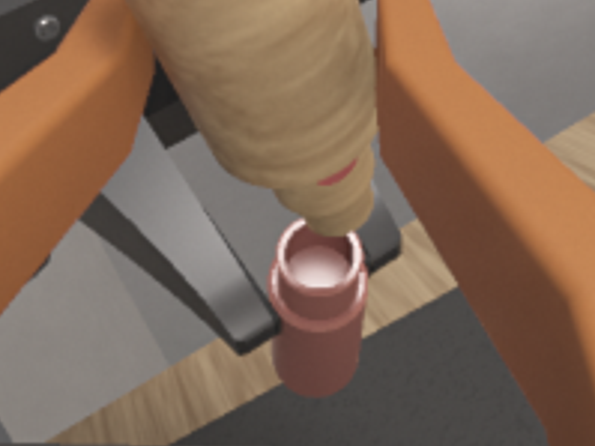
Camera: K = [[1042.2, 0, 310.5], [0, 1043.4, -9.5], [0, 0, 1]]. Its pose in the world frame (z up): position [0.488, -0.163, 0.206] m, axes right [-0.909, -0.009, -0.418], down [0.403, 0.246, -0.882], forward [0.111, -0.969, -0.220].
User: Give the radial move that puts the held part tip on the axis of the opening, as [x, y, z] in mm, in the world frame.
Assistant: [2.1, 0.0, 1.0]
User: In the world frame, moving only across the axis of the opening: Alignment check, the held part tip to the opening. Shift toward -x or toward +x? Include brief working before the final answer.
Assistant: Move to the right ≈ -2.4 mm, along [-0.89, 0.03, -0.46]
Move away from the viewer ≈ -0.1 mm, along [-0.30, -0.79, 0.53]
x: -2.4 × -0.89 + -0.1 × -0.3 = 2.2 mm
So: +x
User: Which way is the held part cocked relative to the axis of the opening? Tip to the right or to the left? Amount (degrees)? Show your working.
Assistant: Tip at (337,204)
30 mm back along its center line: (281,77)
If it were straight, that would be at (345,91)
The difference has a component of 65.7 px to the left
At about 8.15 px/mm, that's 65.7 / 8.15 = 8.1 mm
Its rear end leans asin(8.1 / 30) = 16° that way, so its tip points to the right
So: 16° right
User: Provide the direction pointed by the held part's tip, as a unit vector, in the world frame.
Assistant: [0.12, -0.51, -0.85]
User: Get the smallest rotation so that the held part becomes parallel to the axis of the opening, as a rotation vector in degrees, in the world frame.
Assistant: [-9, -12, 6]
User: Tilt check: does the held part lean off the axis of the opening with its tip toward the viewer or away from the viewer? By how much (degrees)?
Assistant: 4° toward
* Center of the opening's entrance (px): (319,253)
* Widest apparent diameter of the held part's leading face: 72 px
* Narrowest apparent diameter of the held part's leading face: 60 px
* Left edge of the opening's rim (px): (283,251)
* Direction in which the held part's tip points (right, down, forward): [0.25, 0.67, 0.70]
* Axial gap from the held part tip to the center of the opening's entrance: 16.7 mm
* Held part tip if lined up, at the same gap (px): (321,204)
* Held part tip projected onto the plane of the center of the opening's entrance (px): (334,254)
